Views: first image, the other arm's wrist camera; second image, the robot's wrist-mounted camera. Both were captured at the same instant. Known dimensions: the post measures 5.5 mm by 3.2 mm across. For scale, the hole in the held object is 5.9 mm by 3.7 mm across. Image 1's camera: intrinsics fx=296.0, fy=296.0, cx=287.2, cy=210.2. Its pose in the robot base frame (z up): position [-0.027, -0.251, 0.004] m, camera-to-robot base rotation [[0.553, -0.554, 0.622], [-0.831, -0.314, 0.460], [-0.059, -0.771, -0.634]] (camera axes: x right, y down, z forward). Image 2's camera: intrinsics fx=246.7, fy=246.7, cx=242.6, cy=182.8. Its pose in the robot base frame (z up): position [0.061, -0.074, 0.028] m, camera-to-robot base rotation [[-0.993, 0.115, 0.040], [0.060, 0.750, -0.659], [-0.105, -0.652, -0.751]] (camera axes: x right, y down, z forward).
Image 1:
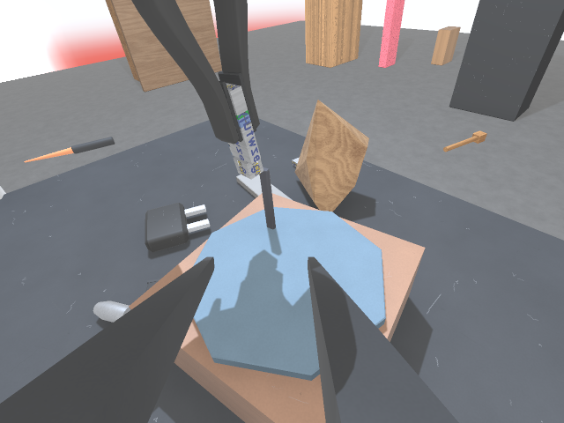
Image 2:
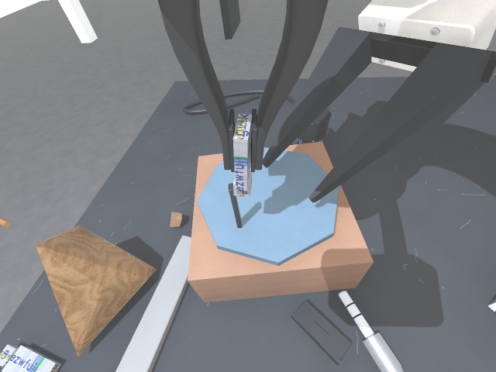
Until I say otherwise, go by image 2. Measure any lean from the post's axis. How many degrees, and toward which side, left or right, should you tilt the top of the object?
5.3 degrees, left
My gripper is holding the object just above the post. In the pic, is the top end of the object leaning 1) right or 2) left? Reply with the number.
1
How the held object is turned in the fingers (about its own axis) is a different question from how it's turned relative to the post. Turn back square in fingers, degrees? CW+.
-7.5°
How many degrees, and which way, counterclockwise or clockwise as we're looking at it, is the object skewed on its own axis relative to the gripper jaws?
7.5 degrees clockwise
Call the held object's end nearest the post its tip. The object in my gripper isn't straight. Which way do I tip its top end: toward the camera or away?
Away from the camera.
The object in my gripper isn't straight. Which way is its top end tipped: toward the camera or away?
Toward the camera.
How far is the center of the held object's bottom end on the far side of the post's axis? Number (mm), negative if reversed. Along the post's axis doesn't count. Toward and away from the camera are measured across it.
-3.8
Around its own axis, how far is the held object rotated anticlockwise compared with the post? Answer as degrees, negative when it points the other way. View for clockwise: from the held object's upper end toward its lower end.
-11.2
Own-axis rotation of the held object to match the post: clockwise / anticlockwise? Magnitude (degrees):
11.2° anticlockwise
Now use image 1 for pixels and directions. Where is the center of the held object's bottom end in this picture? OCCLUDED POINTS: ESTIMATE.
(251, 172)
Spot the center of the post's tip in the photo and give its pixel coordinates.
(263, 168)
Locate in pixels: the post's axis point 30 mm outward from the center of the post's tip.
(256, 111)
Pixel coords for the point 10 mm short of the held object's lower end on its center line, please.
(245, 155)
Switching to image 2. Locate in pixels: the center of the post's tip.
(231, 186)
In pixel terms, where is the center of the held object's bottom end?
(243, 188)
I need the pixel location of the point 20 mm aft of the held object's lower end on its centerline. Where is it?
(243, 163)
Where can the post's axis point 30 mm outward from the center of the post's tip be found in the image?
(222, 145)
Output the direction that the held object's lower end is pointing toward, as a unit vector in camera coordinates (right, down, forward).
[0.00, 0.61, 0.80]
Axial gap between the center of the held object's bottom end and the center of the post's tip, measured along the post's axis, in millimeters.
0.8 mm
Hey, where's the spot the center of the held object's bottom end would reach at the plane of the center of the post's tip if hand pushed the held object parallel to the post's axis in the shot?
(243, 189)
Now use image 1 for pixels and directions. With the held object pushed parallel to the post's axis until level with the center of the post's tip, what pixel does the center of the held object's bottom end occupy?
(251, 173)
